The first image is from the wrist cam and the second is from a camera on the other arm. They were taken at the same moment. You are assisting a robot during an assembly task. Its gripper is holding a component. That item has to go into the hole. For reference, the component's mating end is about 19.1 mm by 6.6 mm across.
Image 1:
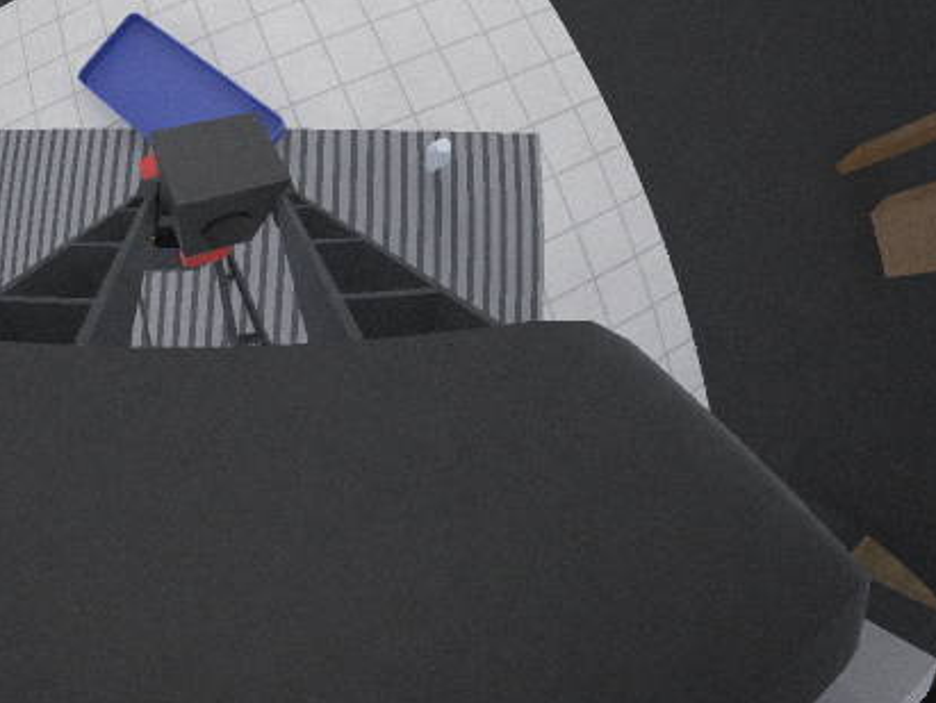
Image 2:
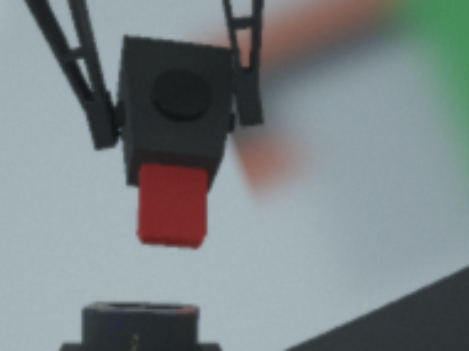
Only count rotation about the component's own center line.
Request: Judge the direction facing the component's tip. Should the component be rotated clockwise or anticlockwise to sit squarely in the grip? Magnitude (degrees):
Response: Anticlockwise, 19 degrees
